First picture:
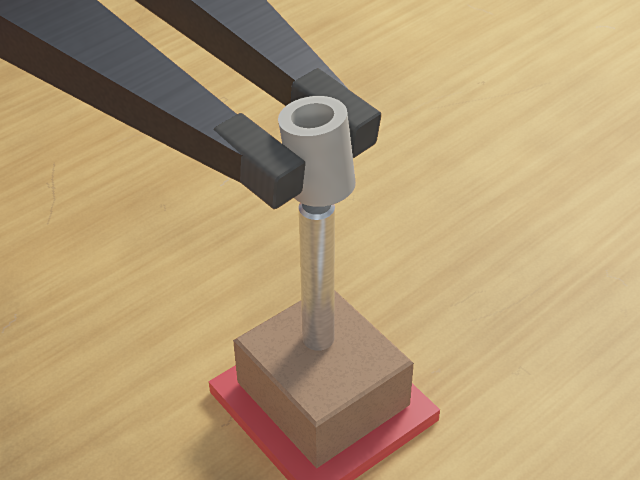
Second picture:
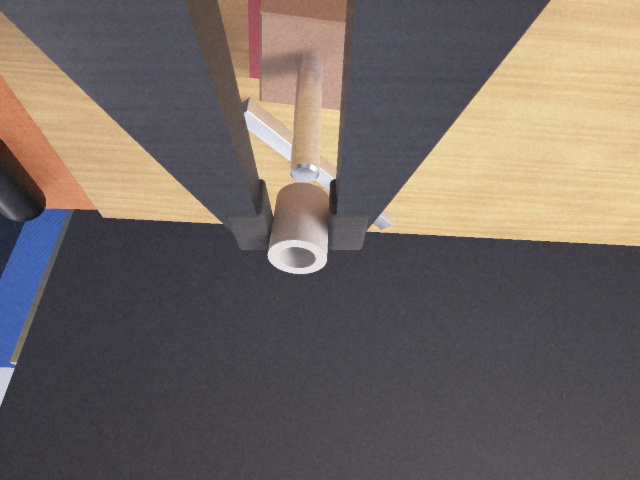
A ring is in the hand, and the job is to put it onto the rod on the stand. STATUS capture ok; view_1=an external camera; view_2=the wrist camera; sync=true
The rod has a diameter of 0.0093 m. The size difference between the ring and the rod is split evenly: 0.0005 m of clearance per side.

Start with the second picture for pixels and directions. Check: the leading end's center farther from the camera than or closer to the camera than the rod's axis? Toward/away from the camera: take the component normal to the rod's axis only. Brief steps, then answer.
The second picture: leading end at (303, 200), rod at (304, 175)
The first picture: leading end at (323, 186), rod at (316, 204)
Let g be the gap along the axis, d the offset away from the second picture's camera, and s the offset to the right in the second picture
s ≈ 0.0 mm
In the second picture it looks 7.7 mm out along the axis: 0.79 g + 0.62 d = 7.7
In the first picture it looks 4.5 mm out along the axis: 0.73 g - 0.52 d + 0.45 s = 4.5
Solving: g = 7.9 mm, d = 2.4 mm
Final answer: farther
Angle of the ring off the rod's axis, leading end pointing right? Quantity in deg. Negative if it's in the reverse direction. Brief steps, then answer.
Leading end at (303, 200)
20 mm back along its center line: (297, 254)
If it were straight, that would be at (300, 258)
The difference has a component of 2.5 px left
At about 3.58 px/mm, that's 2.5 / 3.58 = 0.7 mm
Its back end leans asin(0.7 / 20) = 2° that way, so its leading end points right
Final answer: 2
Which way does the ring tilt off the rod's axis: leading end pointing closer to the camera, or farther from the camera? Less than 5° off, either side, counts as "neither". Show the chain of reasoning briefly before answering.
Leading end at (303, 200)
20 mm back along its center line: (297, 254)
If it were straight, that would be at (300, 258)
The difference has a component of 4.1 px closer to the camera
At about 1.64 px/mm, that's 4.1 / 1.64 = 2.5 mm
Its back end leans asin(2.5 / 20) = 7° that way, so its leading end points farther from the camera
Final answer: farther
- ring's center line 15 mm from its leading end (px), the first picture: (315, 137)
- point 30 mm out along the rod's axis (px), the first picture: (315, 111)
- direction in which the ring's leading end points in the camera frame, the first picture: [0.12, 0.75, 0.65]
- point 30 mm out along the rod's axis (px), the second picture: (299, 261)
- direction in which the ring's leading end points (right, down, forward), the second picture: [0.05, -0.80, 0.60]
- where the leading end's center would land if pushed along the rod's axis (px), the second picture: (304, 180)
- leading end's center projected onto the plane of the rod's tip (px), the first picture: (323, 209)
